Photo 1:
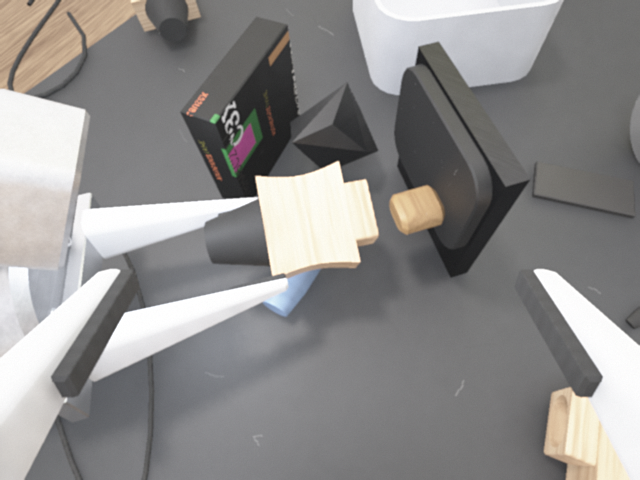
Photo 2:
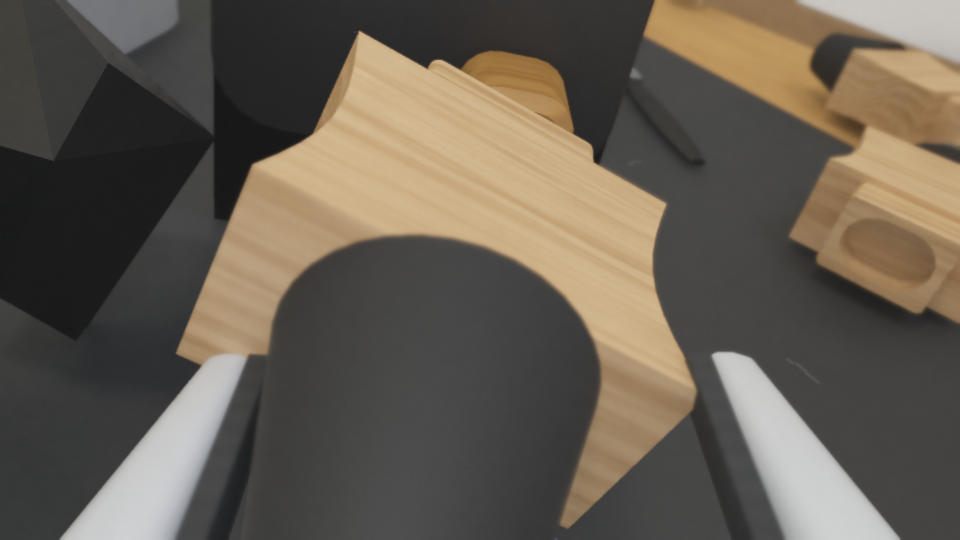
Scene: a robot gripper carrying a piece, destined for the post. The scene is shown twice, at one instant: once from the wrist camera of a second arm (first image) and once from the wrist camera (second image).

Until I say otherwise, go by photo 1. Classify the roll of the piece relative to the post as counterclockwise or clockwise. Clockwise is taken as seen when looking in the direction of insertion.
clockwise

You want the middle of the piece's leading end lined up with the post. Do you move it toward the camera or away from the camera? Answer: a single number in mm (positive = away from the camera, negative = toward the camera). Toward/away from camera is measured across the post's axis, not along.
-2

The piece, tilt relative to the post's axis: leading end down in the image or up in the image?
down

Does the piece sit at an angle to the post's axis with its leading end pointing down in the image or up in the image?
down

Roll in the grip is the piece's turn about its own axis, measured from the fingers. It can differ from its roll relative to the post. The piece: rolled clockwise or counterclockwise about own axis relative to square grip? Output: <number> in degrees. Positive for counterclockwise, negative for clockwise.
-29

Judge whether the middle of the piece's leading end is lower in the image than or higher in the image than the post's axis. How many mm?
higher, 4 mm

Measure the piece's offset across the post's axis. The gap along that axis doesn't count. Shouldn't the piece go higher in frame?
No

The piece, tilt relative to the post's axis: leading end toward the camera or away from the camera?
toward
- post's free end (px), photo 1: [395, 215]
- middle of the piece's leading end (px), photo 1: [369, 212]
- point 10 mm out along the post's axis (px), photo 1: [373, 222]
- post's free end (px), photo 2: [513, 136]
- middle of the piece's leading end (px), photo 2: [483, 158]
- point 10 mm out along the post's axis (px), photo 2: [515, 168]
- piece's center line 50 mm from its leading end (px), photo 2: [421, 428]
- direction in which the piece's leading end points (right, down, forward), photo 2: [0.10, -0.56, 0.82]
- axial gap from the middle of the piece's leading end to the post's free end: 10 mm
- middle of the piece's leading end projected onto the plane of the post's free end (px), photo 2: [483, 127]
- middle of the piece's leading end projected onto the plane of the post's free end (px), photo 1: [391, 206]
